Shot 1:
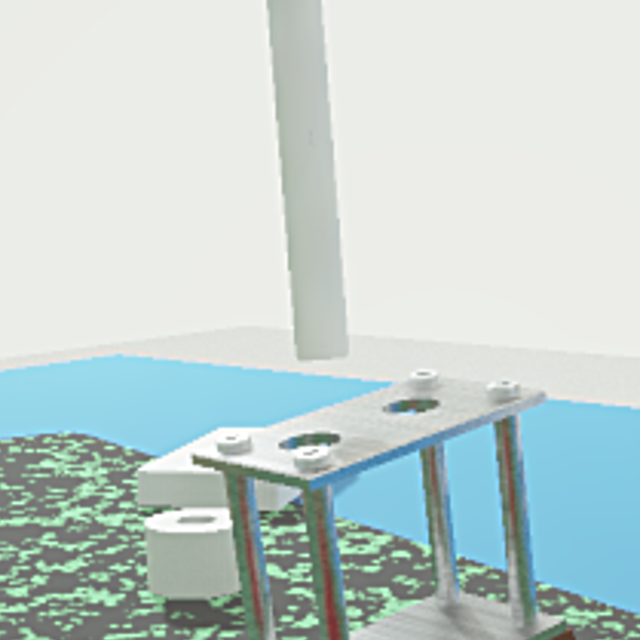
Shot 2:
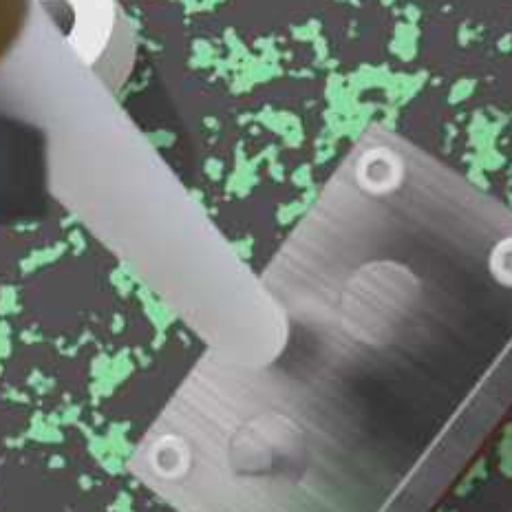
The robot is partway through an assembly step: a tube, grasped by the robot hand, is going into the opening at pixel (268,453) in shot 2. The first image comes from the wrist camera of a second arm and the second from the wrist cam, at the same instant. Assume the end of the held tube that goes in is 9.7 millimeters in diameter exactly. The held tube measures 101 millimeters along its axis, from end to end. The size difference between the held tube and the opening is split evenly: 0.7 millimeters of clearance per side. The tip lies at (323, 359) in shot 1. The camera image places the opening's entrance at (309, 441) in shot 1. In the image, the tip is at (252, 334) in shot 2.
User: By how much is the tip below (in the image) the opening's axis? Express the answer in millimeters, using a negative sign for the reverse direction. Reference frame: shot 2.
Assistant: -15
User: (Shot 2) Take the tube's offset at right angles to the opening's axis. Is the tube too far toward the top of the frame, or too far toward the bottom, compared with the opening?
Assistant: Too far toward the top
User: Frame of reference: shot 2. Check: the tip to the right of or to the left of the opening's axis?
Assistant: Right
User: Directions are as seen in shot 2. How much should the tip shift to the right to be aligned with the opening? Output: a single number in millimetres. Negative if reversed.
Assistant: -1
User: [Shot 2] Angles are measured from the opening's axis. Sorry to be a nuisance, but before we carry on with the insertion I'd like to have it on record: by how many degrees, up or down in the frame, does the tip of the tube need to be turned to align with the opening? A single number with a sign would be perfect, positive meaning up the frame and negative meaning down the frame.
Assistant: +10.7°
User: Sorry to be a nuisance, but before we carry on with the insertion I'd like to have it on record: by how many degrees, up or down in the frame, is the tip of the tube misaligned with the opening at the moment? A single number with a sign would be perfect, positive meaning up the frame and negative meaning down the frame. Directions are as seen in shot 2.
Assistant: -10.7°
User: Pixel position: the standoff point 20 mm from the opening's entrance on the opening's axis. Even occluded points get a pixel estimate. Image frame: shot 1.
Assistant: (294, 327)
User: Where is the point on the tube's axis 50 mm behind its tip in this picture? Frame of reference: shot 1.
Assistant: (300, 73)
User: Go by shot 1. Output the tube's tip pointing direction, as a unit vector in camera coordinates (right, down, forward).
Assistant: [0.07, 0.99, 0.10]
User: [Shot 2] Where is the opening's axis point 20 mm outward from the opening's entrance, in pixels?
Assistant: (227, 451)
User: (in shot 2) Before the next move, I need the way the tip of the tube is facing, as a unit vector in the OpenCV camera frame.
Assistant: [0.39, 0.26, 0.88]
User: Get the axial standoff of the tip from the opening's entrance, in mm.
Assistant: 11 mm
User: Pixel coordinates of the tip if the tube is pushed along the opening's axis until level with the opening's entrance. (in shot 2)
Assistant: (273, 342)
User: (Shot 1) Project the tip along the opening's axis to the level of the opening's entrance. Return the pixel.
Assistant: (330, 418)
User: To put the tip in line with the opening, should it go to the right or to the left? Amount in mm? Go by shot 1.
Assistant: Left, 4 mm
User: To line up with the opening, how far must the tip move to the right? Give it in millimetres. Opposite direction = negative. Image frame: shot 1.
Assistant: -4
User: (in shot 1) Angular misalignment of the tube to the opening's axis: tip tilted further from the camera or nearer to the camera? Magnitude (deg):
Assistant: Nearer, 10.3 deg
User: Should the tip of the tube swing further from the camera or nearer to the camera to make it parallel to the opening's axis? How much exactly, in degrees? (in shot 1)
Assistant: Further, 10.3 deg
